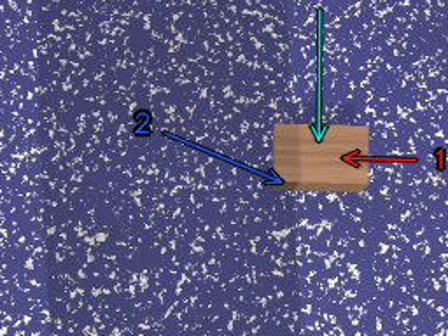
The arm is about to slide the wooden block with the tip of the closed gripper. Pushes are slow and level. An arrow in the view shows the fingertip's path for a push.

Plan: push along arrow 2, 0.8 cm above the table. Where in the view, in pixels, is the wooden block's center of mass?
(318, 158)

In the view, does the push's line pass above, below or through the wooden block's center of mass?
Below it

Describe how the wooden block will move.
It slides, and turns counterclockwise by about 20° (seen from above).
